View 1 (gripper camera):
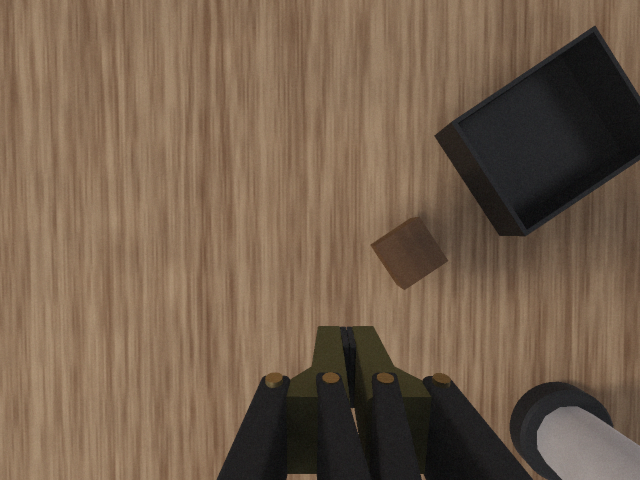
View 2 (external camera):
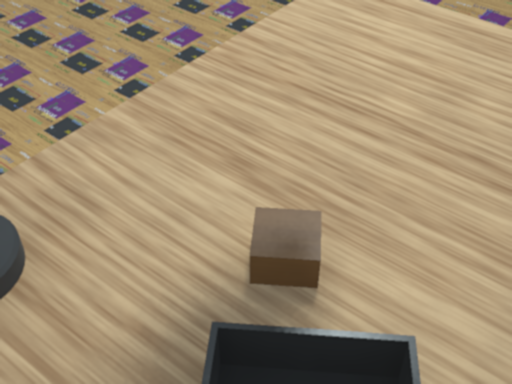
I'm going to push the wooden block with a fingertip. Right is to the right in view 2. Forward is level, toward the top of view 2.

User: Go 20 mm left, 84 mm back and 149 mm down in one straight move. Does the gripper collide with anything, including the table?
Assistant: No.
